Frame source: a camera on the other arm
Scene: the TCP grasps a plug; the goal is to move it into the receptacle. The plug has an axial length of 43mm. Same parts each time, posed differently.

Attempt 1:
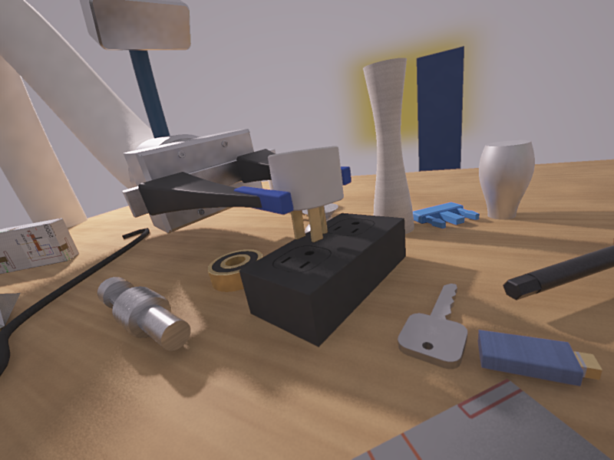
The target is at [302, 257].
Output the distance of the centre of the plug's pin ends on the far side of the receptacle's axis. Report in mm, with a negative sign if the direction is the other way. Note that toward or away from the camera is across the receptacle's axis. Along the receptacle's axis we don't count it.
7.5
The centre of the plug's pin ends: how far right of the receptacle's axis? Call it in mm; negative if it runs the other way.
8.7
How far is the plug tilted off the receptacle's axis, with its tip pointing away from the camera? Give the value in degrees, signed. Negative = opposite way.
-6
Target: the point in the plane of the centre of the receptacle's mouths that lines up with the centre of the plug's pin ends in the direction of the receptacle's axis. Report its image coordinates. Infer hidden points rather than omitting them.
[317, 249]
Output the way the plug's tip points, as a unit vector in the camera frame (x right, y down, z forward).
[0.14, 0.96, 0.24]

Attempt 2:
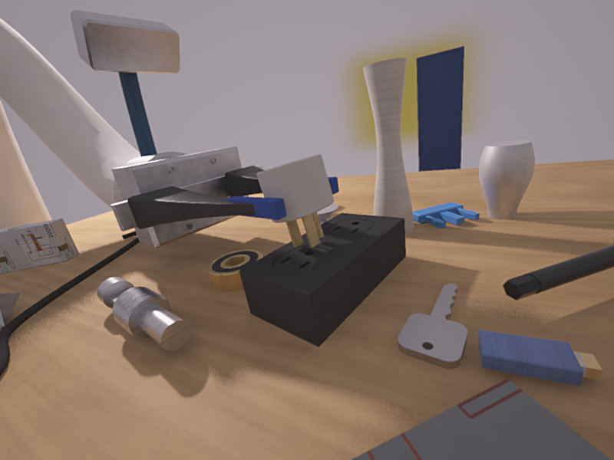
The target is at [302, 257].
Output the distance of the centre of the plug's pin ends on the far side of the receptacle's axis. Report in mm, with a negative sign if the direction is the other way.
12.3
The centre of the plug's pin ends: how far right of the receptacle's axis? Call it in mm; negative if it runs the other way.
7.2
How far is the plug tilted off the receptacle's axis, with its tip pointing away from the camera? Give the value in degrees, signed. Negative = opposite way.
-7
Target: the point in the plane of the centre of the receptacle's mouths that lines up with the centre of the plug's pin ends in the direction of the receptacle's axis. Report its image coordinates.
[313, 246]
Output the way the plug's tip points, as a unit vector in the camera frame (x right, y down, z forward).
[0.29, 0.93, 0.23]

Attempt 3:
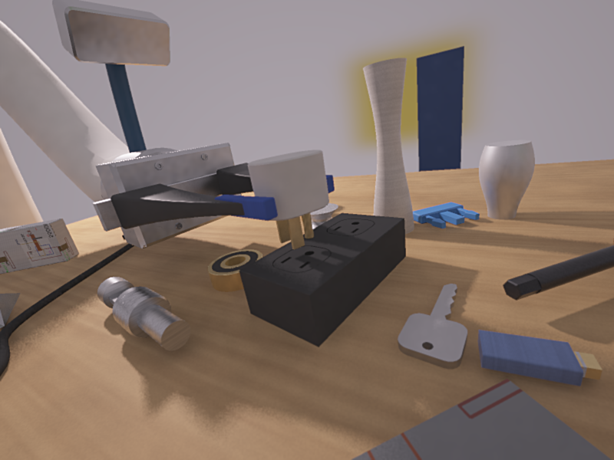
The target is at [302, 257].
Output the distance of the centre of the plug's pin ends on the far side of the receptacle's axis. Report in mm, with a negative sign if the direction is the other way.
6.9
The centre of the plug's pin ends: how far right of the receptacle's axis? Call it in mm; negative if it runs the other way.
0.8
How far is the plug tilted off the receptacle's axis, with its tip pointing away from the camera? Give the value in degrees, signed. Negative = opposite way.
0
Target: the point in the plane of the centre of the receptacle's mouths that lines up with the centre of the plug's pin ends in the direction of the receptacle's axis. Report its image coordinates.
[302, 252]
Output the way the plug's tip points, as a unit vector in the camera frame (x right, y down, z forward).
[0.16, 0.93, 0.34]

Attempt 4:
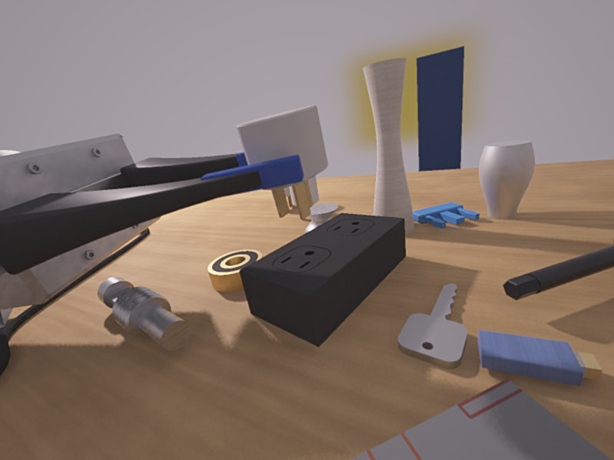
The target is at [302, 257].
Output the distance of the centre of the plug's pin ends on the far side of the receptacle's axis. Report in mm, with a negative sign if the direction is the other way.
-1.0
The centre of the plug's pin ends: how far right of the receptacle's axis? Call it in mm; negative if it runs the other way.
3.8
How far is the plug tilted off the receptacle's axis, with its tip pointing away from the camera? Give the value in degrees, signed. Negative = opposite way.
5
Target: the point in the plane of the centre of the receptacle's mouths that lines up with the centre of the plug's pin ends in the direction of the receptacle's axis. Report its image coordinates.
[309, 257]
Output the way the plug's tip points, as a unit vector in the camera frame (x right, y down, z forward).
[0.22, 0.88, 0.42]

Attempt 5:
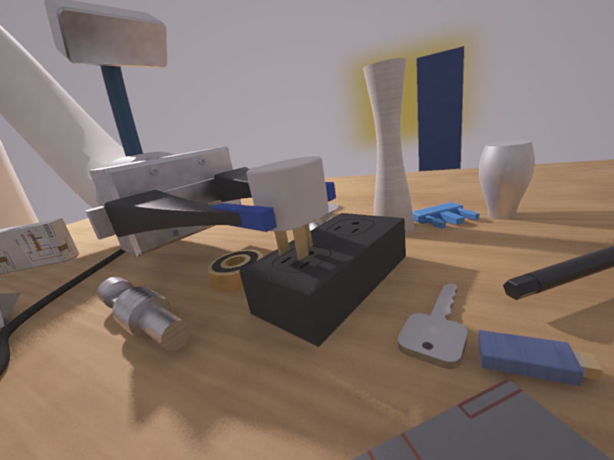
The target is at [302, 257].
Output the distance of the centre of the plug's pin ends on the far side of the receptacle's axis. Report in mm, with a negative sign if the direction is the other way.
0.0
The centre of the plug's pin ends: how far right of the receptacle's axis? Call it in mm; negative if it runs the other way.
0.0
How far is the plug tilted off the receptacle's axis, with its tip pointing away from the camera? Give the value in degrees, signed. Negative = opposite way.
0
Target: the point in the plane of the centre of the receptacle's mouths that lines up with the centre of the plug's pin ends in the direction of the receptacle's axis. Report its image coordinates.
[302, 257]
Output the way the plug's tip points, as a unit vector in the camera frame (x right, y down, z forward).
[0.16, 0.93, 0.34]

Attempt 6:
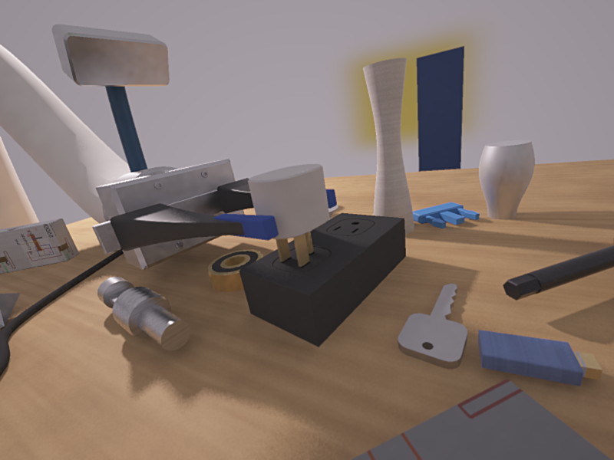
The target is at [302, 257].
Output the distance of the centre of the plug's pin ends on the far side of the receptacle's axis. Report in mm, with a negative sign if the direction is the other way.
0.1
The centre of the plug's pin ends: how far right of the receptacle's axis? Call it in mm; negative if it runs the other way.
-0.2
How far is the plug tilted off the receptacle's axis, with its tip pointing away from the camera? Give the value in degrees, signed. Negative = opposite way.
0
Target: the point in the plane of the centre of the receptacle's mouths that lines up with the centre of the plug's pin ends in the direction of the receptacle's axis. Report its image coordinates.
[301, 257]
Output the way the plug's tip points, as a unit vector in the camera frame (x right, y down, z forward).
[0.16, 0.93, 0.34]

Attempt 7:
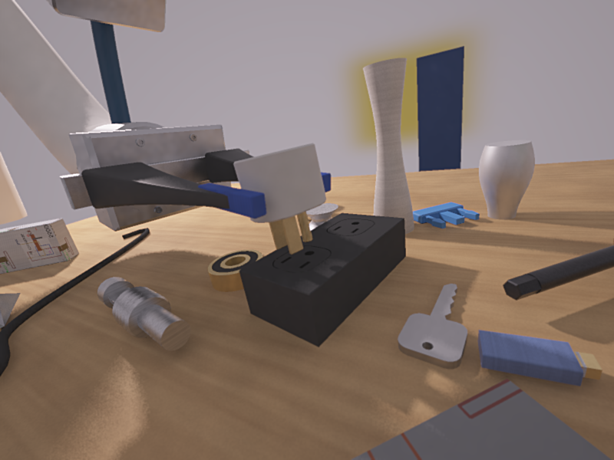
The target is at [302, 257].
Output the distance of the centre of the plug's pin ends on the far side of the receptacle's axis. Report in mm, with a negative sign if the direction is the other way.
-6.4
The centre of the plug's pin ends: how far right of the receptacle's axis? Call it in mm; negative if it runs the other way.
-0.7
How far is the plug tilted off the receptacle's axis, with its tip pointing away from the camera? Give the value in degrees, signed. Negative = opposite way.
-3
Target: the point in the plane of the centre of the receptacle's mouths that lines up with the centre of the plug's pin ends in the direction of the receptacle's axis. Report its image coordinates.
[301, 263]
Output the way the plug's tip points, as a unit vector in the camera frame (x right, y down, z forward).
[0.22, 0.93, 0.28]

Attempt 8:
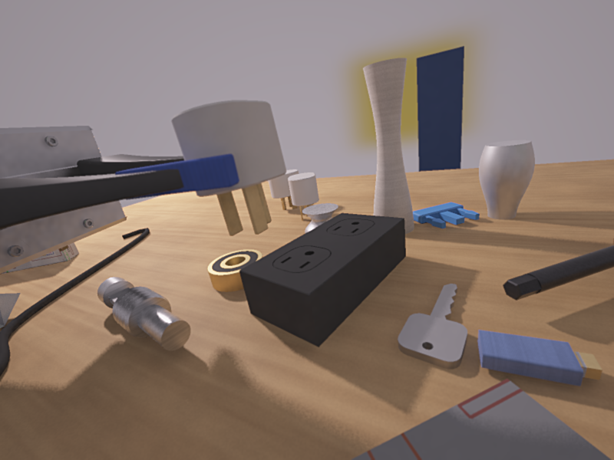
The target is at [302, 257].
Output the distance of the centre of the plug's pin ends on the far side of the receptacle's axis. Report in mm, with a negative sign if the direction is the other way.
-22.5
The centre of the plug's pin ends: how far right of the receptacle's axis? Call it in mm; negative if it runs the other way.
-16.5
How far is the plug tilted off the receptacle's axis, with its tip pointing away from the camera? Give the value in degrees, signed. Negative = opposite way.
-4
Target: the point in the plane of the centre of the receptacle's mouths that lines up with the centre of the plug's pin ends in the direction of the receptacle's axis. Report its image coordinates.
[271, 287]
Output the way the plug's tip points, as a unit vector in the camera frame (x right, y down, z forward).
[0.22, 0.94, 0.28]
